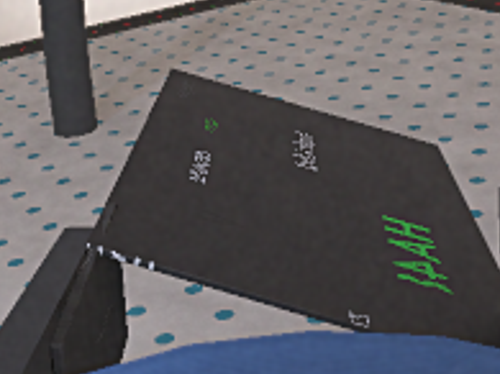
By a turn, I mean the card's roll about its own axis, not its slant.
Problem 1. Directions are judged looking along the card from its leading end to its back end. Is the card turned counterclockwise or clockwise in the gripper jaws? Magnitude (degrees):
19 deg counterclockwise
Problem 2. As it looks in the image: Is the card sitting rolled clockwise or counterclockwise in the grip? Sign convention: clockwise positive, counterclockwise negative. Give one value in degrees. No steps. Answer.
19
